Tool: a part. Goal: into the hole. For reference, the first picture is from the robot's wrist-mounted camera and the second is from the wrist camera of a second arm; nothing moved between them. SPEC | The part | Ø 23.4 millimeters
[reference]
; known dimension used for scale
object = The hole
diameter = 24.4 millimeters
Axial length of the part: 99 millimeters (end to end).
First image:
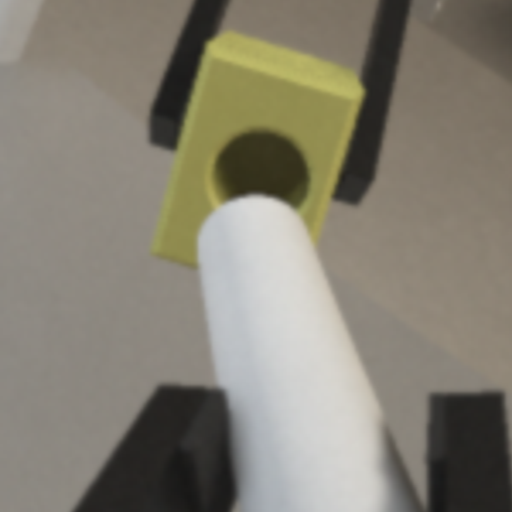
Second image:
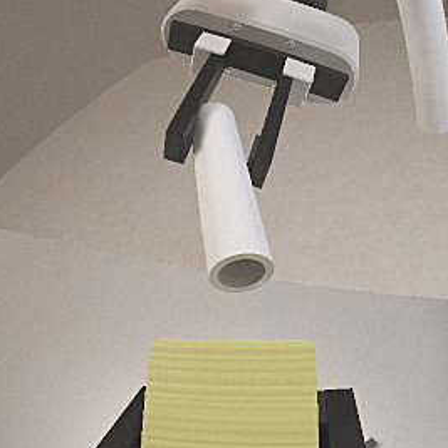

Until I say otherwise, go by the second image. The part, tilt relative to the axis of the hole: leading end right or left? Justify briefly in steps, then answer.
Leading end at [241, 274]
50 mm back along its center line: [223, 181]
If it were straight, that would be at [248, 165]
The difference has a component of 24.3 px left
At about 2.34 px/mm, that's 24.3 / 2.34 = 10.4 mm
Its tail end leans asin(10.4 / 50) = 12° that way, so its leading end points right
Final answer: Right

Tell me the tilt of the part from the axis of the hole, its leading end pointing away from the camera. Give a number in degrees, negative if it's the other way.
-10

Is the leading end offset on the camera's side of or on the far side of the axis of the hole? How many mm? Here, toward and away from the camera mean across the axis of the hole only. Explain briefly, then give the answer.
The second image: leading end at [241, 274], hole at [241, 363]
The first image: leading end at [253, 246], hole at [260, 180]
Let g be the gap along the axis, d the offset away from the second image's camera, and s the offset to the right in the second image
s ≈ -0.9 mm
In the second image it looks 31.1 mm out along the axis: 0.98 g - 0.22 d = 31.1
In the first image it looks 13.7 mm out along the axis: 0.25 g + 0.96 d + 0.12 s = 13.7
Solving: g = 33.0 mm, d = 5.8 mm
Final answer: Far side, 5.8 mm
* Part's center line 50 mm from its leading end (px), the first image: [297, 402]
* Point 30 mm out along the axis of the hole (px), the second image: [244, 275]
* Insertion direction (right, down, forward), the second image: [0.01, 0.81, -0.59]
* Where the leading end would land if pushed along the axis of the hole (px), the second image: [238, 366]
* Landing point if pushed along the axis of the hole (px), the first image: [261, 203]

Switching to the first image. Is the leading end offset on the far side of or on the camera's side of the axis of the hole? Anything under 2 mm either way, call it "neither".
Far side

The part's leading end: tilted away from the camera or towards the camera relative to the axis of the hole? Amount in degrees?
Towards, 9 degrees

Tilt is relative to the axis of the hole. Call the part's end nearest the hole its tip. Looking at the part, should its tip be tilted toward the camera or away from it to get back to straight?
away
